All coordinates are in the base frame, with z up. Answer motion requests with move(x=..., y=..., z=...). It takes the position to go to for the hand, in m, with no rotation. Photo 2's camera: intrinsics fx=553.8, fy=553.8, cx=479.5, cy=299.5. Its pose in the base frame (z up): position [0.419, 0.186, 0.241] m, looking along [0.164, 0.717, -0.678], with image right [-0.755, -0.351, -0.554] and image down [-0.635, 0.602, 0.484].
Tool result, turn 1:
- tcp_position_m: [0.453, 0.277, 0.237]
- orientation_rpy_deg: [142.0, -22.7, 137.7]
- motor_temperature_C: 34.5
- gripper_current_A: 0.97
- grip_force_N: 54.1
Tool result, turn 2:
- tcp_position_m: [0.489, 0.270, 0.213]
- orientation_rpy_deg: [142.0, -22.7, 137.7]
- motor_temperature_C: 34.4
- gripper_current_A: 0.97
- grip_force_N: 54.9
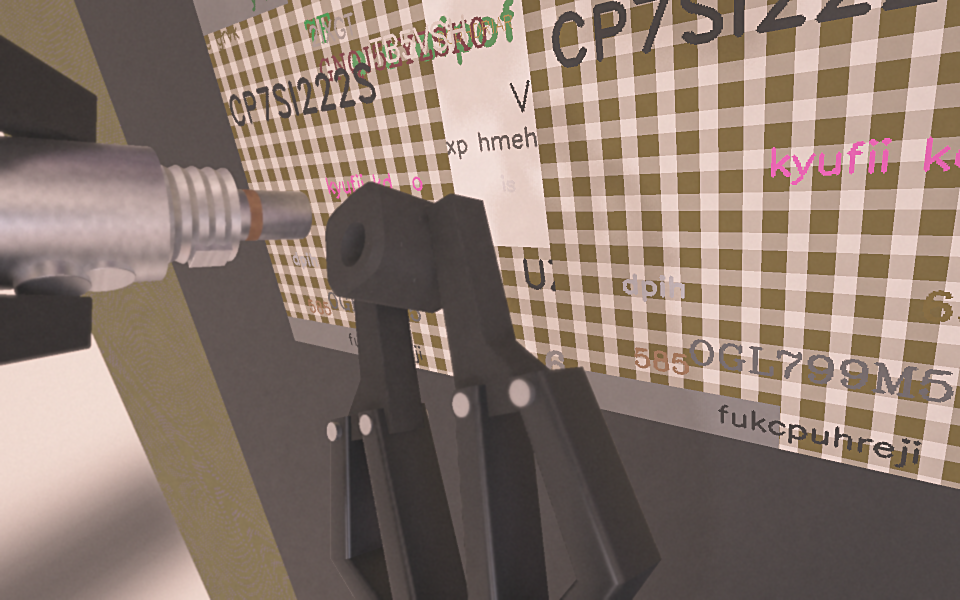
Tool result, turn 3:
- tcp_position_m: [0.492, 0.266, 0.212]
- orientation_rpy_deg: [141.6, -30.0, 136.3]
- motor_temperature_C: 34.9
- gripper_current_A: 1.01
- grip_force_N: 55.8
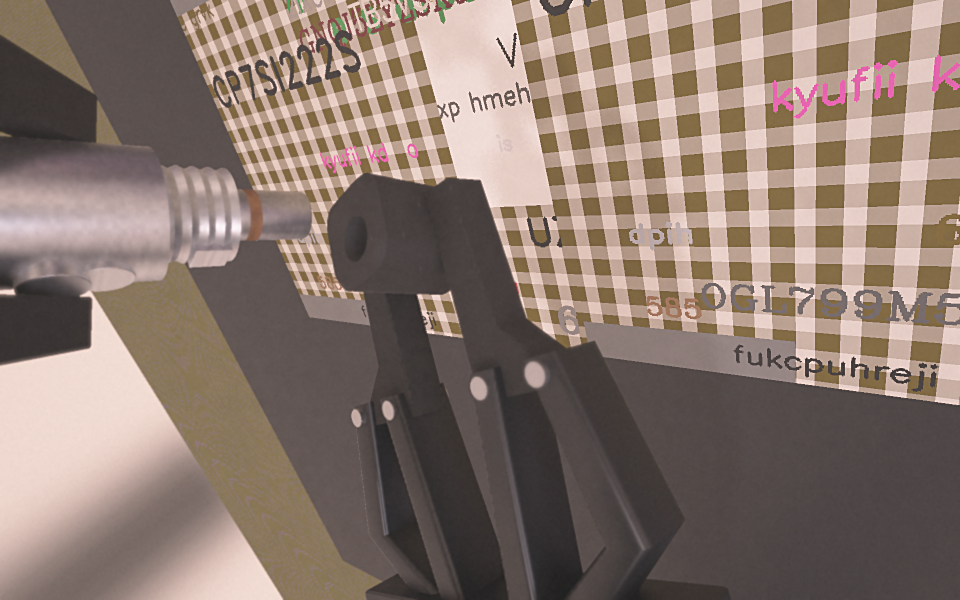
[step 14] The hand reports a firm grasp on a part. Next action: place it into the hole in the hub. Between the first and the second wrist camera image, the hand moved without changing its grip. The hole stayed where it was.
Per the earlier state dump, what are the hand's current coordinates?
[0.492, 0.266, 0.212]
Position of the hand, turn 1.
[0.453, 0.277, 0.237]
